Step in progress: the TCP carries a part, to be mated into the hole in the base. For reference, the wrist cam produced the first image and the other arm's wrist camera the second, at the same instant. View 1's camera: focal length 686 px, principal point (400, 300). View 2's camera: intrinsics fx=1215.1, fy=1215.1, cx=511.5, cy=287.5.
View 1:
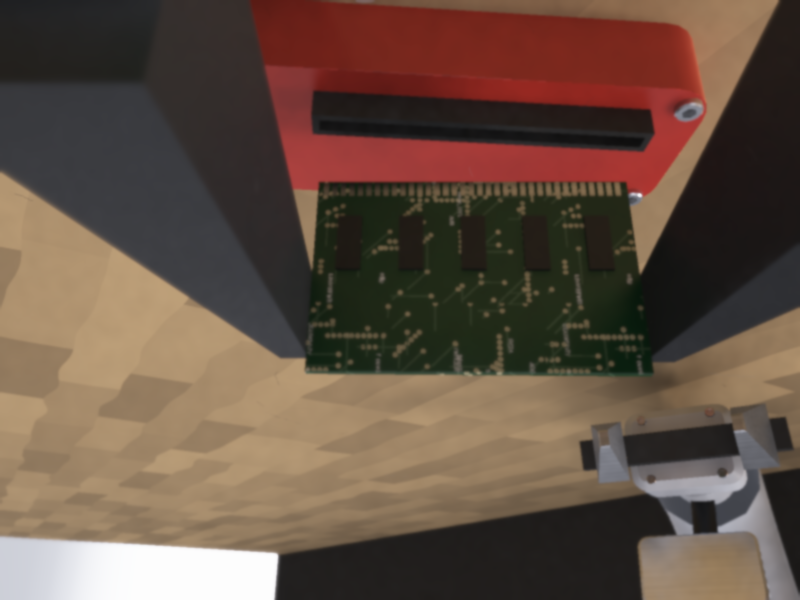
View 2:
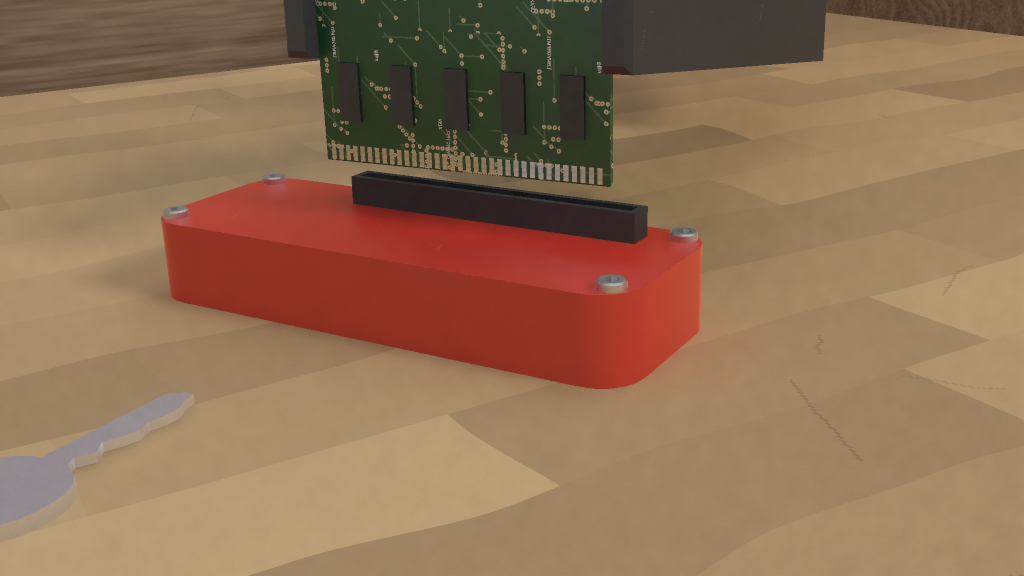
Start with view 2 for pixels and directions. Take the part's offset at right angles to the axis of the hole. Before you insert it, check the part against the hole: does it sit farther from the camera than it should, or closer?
Closer

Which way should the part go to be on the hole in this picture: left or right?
right
